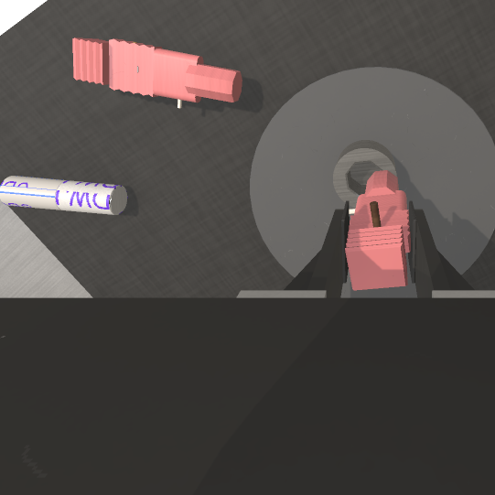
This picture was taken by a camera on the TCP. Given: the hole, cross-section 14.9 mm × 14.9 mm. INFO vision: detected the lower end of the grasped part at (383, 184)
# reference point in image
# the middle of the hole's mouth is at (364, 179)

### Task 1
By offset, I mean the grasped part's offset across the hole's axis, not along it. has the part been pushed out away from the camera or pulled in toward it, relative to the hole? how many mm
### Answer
pushed out away from the camera, 1.4 mm
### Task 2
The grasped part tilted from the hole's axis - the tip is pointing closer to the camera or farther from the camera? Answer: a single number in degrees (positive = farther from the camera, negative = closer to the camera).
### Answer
-4.8
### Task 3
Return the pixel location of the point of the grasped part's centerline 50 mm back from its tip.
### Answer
(378, 245)
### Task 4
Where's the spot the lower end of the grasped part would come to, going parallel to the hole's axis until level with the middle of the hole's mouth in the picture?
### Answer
(383, 183)
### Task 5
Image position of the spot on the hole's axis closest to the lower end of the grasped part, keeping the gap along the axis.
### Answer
(364, 180)
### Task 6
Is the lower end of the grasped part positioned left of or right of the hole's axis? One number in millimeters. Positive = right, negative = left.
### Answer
+7.9
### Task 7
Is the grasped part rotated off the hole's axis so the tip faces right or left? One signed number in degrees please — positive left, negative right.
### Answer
-2.2
